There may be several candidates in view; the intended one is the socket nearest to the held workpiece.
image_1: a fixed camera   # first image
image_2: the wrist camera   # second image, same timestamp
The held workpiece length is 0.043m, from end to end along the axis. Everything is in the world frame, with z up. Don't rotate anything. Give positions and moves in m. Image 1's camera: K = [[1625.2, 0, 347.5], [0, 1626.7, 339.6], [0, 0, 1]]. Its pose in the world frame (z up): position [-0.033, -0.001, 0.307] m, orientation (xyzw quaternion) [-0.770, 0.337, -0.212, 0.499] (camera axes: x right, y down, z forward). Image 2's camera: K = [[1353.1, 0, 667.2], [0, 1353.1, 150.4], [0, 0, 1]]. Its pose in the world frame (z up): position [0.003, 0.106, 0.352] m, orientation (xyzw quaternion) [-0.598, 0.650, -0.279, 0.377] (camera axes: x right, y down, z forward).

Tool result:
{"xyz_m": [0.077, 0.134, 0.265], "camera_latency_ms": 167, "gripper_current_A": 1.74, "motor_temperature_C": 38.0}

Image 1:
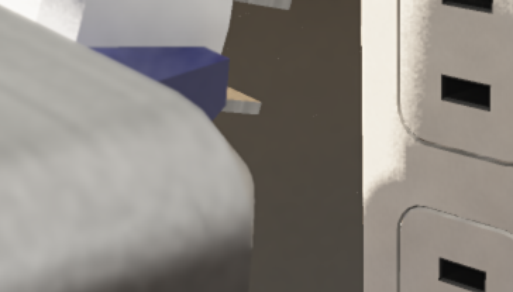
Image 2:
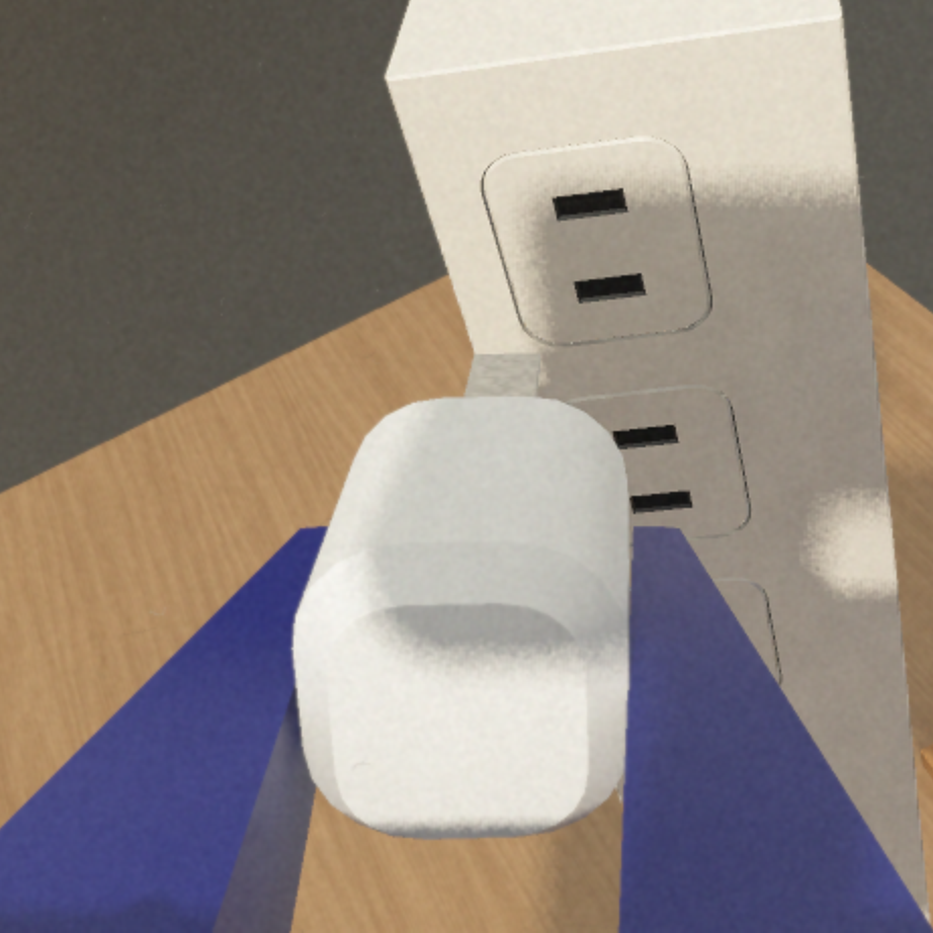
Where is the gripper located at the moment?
[0.077, 0.134, 0.265]
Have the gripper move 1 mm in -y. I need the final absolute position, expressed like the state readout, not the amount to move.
[0.077, 0.133, 0.265]
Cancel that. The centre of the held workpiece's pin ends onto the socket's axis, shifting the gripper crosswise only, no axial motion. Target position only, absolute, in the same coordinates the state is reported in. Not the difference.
[0.077, 0.127, 0.261]
